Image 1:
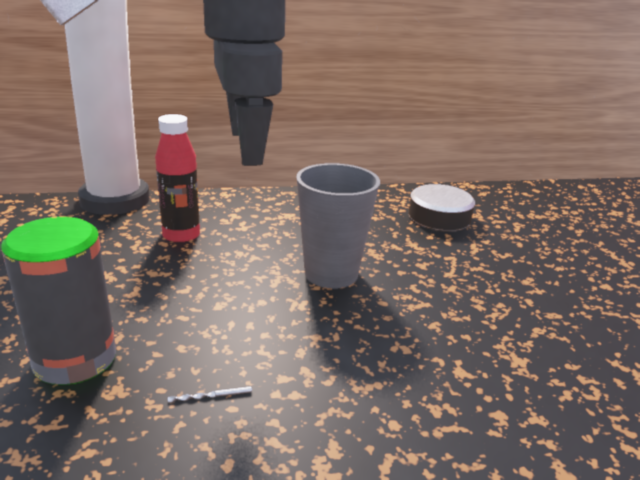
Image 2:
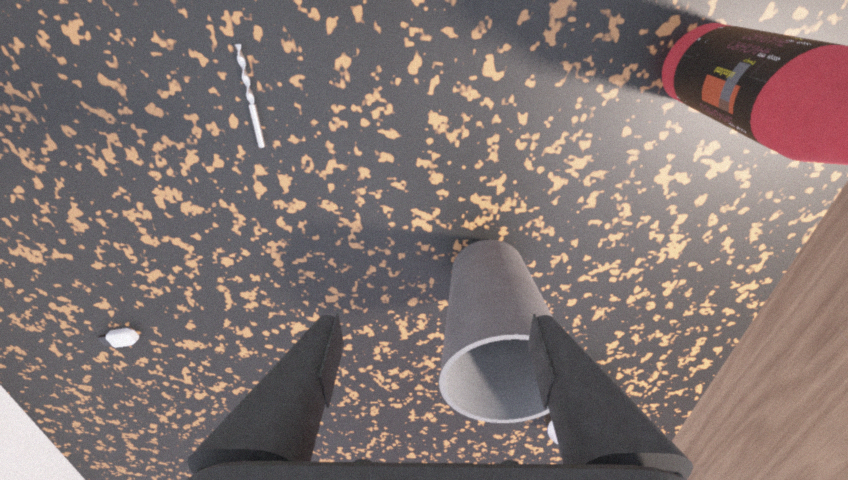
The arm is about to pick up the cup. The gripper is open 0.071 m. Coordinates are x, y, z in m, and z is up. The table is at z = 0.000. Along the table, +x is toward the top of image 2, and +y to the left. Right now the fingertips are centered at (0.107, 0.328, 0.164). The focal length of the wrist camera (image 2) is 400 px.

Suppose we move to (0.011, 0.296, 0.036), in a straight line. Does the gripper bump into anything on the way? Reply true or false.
true
